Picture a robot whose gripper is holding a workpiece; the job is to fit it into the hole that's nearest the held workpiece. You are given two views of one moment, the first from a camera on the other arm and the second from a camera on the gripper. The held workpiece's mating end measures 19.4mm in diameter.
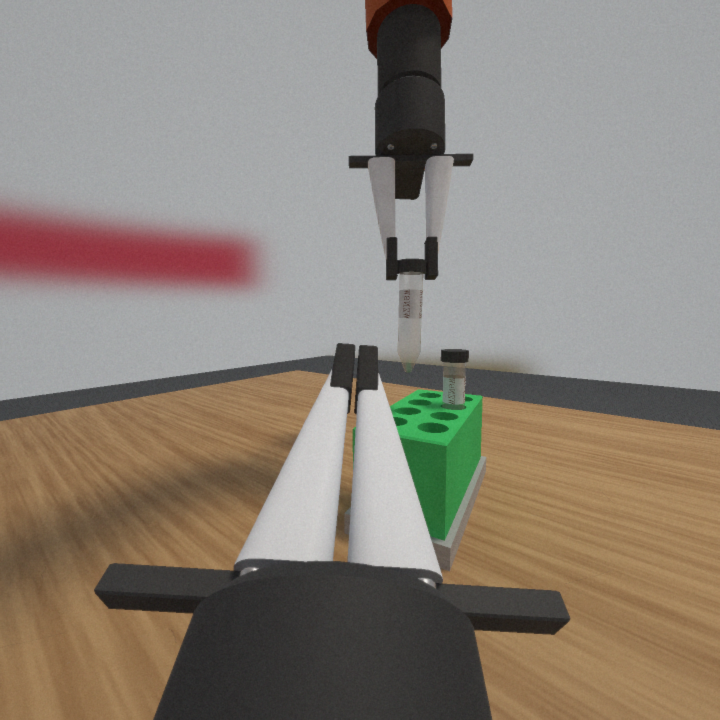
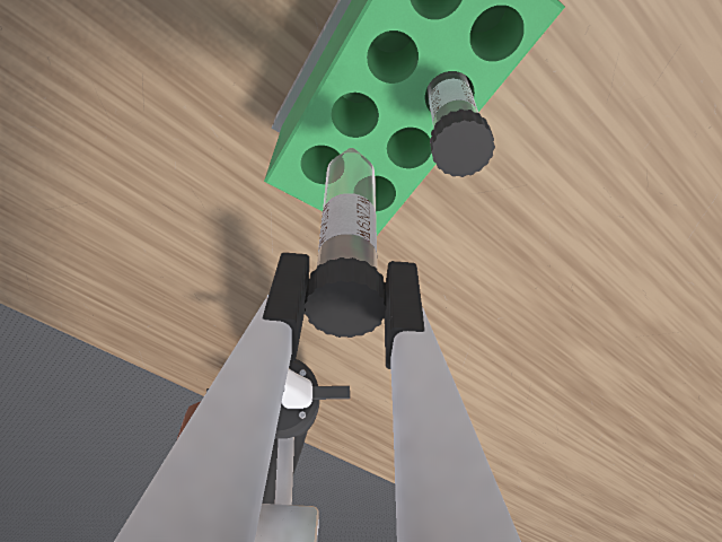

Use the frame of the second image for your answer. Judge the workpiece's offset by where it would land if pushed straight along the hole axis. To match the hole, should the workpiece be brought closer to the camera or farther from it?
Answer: Closer

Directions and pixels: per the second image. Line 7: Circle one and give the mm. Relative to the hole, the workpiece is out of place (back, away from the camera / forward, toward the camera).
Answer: Back, away from the camera, 1.0 mm
